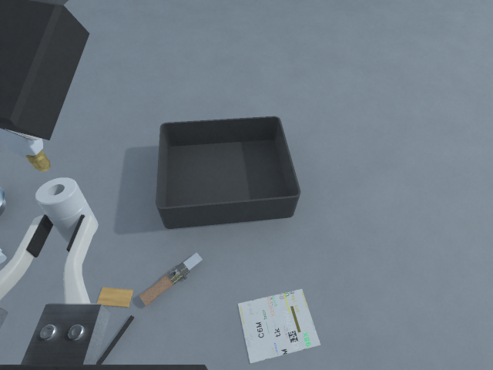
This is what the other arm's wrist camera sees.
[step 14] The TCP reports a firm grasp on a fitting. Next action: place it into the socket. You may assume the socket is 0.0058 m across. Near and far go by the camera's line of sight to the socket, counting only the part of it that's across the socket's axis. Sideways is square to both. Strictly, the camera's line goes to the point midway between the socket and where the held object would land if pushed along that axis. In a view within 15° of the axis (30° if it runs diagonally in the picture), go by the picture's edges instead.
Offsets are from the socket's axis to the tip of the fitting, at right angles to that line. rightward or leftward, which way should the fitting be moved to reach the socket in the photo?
leftward
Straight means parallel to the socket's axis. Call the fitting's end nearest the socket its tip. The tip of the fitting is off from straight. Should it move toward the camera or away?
away
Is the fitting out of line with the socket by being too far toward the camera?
No
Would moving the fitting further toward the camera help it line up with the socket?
Yes
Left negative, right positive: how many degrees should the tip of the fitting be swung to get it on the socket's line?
-5°
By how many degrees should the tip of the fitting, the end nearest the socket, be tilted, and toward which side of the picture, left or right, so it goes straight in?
5° to the left
